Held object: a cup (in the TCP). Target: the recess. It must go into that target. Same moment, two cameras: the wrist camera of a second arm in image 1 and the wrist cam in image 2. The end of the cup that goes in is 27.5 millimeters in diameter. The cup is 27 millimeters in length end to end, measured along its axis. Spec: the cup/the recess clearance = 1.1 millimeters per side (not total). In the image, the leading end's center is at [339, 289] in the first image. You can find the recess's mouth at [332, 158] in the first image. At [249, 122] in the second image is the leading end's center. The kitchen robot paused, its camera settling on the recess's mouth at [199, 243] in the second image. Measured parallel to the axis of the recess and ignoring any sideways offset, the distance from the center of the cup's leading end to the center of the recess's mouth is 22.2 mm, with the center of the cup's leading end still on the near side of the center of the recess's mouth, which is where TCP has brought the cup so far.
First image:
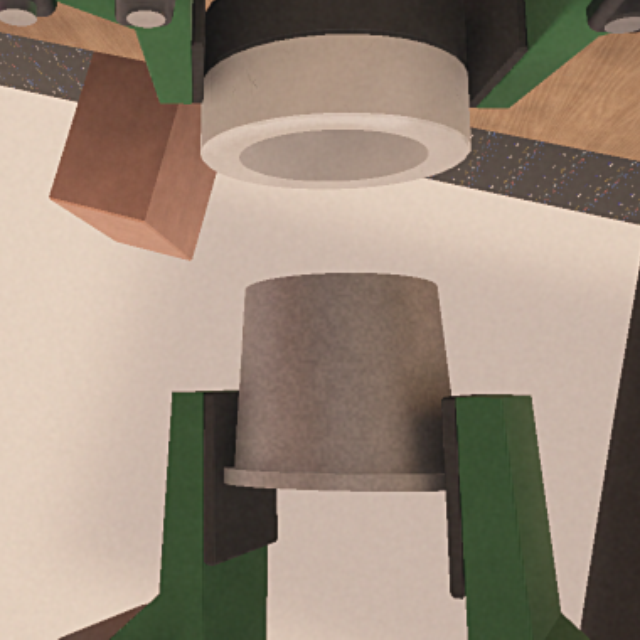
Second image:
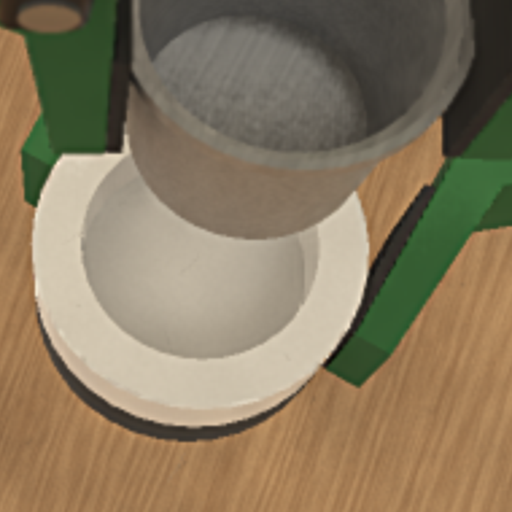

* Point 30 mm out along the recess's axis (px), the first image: [334, 347]
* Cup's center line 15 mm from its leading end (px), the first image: [343, 394]
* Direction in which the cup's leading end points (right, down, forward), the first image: [0.01, -0.97, 0.25]
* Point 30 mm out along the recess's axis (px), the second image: [226, 154]
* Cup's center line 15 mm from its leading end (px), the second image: [273, 60]
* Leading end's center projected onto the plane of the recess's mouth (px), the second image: [227, 192]
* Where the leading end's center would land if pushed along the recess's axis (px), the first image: [337, 144]
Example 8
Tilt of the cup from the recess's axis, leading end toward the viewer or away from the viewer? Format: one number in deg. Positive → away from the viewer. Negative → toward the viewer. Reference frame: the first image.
2
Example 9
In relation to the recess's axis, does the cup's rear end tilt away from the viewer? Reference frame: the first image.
No
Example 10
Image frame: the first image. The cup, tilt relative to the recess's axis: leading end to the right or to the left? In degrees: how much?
Left, 1 deg
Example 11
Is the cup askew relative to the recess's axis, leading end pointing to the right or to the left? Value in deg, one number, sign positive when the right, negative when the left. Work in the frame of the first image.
-1
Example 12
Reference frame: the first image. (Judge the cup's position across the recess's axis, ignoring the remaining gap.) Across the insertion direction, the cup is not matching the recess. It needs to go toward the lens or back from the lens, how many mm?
Back from the lens, 7.7 mm.
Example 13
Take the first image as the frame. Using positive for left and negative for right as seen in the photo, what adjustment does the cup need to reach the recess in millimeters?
+0.8 mm
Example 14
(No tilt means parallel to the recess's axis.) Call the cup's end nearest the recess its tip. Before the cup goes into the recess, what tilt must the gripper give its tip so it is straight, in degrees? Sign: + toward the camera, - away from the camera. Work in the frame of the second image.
-2°
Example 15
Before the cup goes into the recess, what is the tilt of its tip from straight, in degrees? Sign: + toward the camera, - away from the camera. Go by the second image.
+2°
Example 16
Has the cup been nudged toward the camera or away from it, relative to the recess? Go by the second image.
Away from it
